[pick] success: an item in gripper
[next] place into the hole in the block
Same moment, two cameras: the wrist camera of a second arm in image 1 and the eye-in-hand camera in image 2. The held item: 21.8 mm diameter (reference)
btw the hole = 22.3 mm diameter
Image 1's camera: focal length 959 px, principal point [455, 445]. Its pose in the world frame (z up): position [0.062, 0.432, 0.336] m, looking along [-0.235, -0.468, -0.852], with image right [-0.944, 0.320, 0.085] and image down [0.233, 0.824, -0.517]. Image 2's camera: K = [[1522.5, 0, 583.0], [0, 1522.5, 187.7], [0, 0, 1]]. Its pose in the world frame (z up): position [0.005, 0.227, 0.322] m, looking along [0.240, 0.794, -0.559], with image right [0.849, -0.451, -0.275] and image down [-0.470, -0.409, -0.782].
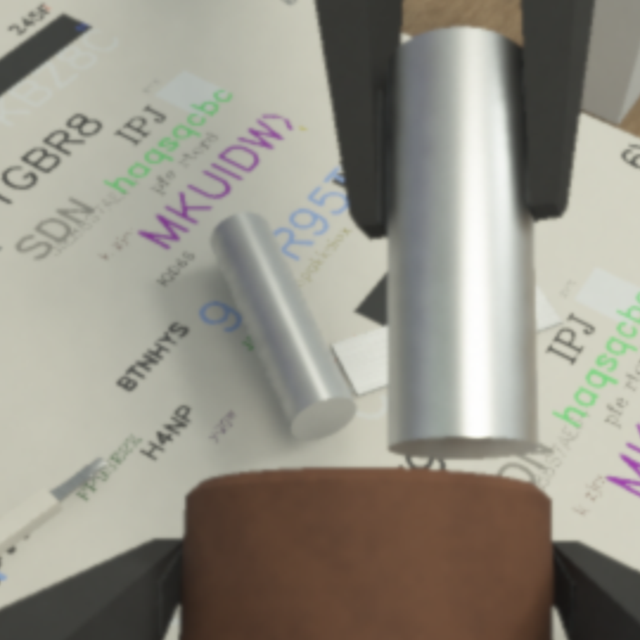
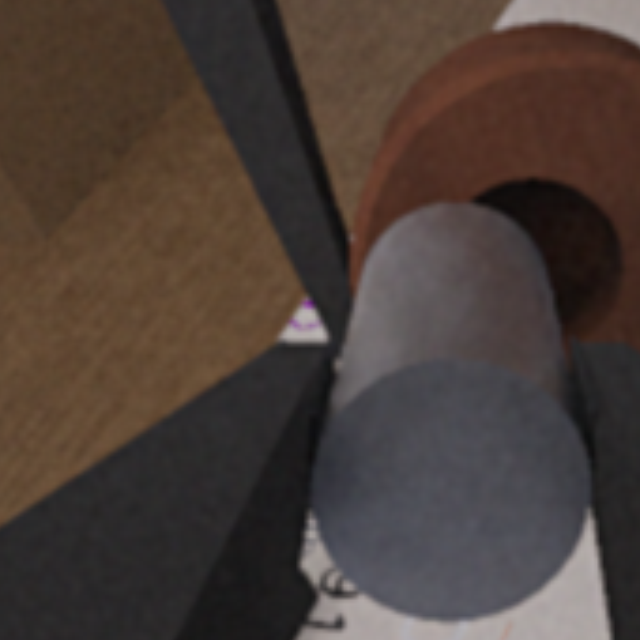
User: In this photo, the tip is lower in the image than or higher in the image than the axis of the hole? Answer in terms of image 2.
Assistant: lower
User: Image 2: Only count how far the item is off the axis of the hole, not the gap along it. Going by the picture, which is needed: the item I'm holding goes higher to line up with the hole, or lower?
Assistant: higher
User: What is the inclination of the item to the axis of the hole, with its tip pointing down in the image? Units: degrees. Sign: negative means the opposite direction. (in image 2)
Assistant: 0.4
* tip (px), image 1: [463, 448]
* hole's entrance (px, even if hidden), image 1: [399, 489]
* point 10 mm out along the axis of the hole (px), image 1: [400, 421]
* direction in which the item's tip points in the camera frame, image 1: [0.01, 0.99, -0.16]
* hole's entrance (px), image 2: [531, 268]
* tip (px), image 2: [455, 294]
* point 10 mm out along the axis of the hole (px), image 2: [534, 291]
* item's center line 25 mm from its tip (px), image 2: [454, 360]
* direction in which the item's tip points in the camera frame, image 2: [-0.08, -0.19, 0.98]
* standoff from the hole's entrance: 5.8 mm
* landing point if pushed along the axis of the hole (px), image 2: [455, 281]
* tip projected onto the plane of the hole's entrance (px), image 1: [463, 488]
